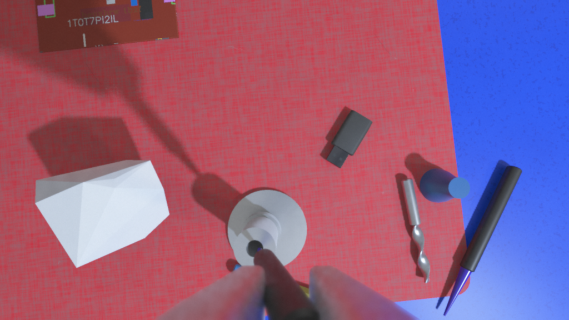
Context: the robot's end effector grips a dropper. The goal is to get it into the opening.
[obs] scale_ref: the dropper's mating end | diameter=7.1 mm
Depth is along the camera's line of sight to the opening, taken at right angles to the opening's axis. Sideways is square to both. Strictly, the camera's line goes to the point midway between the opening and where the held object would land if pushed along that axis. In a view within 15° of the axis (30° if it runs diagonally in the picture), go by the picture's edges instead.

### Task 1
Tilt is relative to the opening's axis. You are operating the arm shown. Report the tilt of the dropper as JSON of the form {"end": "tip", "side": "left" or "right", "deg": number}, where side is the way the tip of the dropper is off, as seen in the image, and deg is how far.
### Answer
{"end": "tip", "side": "left", "deg": 5.7}
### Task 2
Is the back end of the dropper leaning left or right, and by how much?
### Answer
Right, 5.7°
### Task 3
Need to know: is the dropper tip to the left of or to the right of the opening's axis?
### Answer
right
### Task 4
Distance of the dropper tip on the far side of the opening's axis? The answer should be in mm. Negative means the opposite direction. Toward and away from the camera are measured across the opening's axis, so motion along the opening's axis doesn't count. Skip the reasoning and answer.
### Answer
-1
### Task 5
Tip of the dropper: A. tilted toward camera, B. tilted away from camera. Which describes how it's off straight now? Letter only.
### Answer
B
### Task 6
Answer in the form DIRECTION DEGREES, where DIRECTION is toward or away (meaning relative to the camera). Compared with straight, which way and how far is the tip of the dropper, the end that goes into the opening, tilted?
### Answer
away 10.4
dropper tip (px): [259, 249]
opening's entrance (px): [254, 248]
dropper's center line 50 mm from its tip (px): [267, 266]
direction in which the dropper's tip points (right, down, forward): [-0.16, 0.16, 0.97]
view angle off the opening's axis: 16.1 degrees
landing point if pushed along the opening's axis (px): [259, 248]
